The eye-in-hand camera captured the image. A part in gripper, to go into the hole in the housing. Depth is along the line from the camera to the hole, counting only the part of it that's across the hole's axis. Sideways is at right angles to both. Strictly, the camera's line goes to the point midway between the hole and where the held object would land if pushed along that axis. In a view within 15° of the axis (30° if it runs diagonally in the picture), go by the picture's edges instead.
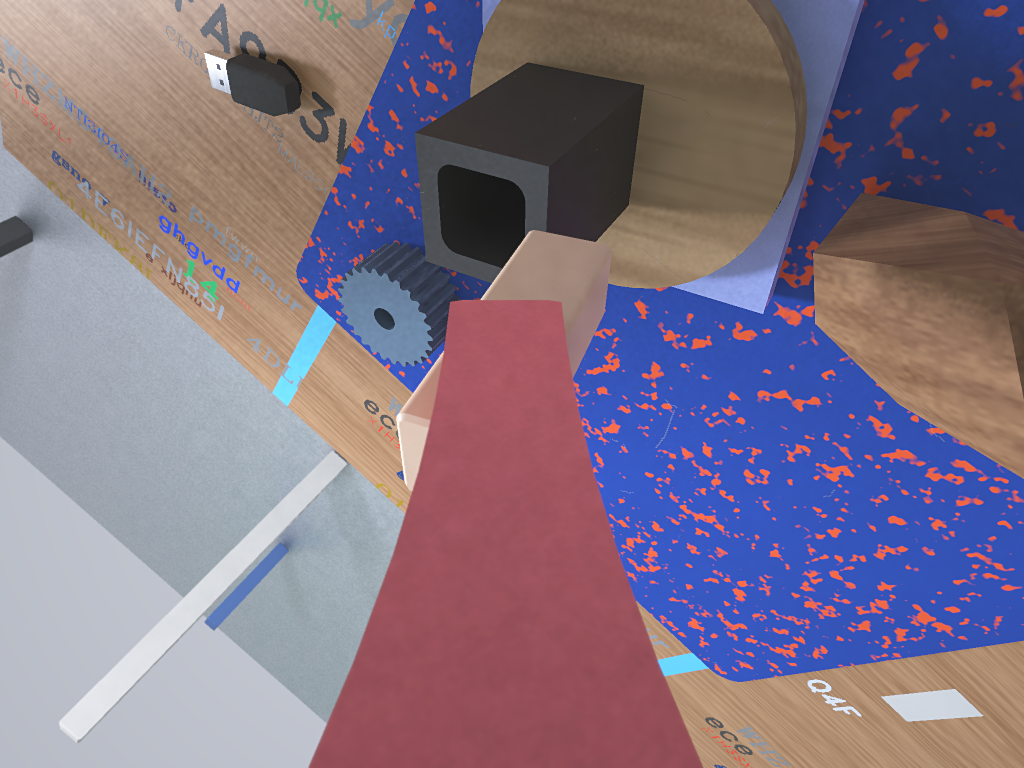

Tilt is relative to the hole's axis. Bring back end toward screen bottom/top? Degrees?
Toward screen top, 6°
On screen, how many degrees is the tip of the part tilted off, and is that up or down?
6°, up
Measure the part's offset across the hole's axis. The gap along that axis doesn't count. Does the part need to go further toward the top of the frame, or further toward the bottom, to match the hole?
Further toward the top
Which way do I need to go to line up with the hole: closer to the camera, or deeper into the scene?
Deeper into the scene.
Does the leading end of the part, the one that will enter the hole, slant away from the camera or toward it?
away
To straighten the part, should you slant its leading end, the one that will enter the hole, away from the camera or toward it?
toward
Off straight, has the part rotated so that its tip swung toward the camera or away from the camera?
Away from the camera
